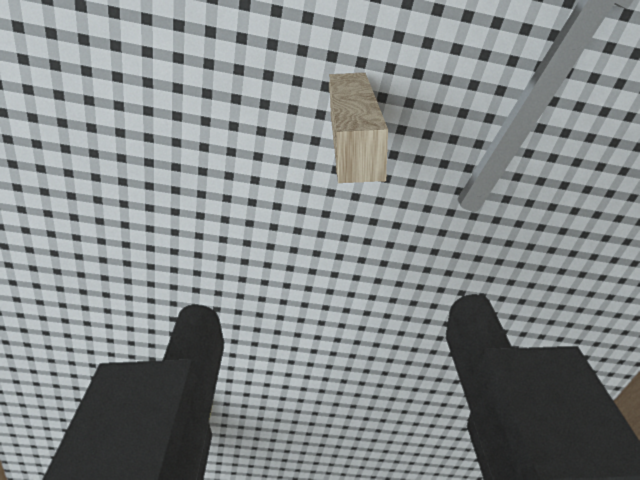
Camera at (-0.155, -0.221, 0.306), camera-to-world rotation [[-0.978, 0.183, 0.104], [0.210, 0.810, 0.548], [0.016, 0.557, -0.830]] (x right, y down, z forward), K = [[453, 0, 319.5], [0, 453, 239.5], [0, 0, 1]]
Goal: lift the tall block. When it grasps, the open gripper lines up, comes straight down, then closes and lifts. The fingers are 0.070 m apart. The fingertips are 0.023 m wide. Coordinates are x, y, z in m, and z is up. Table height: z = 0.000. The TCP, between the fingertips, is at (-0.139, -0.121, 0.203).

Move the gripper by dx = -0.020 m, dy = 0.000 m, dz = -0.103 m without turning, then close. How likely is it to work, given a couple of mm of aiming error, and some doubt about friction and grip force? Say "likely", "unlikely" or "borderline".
borderline
